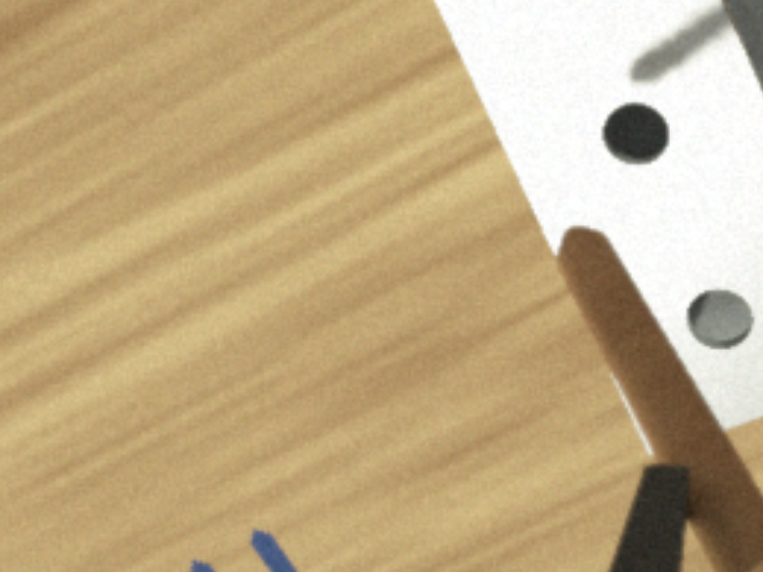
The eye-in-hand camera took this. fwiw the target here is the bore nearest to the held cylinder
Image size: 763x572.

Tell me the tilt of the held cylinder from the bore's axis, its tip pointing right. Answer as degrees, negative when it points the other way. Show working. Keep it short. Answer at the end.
Tip at (575, 238)
50 mm back along its center line: (732, 521)
If it were straight, that would be at (487, 540)
The difference has a component of 233.9 px right
At about 12.53 px/mm, that's 233.9 / 12.53 = 18.7 mm
Its rear end leans asin(18.7 / 50) = 22° that way, so its tip points left
So: -22
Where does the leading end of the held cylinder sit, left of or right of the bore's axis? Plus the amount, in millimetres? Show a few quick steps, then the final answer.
Tip at (575, 238), bore at (636, 134)
Gap along the axis ≈ 22.4 mm
Pushed straight in, it lands at (601, 150)
Its miss has a component of 29.5 px left
Scale that way ≈ 8.21 px/mm
Offset = 29.5 / 8.21 = 3.6 mm
So: Left, 3.6 mm
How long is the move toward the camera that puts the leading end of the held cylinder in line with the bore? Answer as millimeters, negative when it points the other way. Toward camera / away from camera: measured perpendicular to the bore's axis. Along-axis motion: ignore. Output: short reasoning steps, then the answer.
Tip at (575, 238), bore at (636, 134)
Gap along the axis ≈ 22.4 mm
Pushed straight in, it lands at (601, 150)
Its miss has a component of 24.9 px away from the camera
Scale that way ≈ 7.59 px/mm
Offset = 24.9 / 7.59 = 3.3 mm
So: 3.3
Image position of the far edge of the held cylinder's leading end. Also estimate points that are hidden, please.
(572, 252)
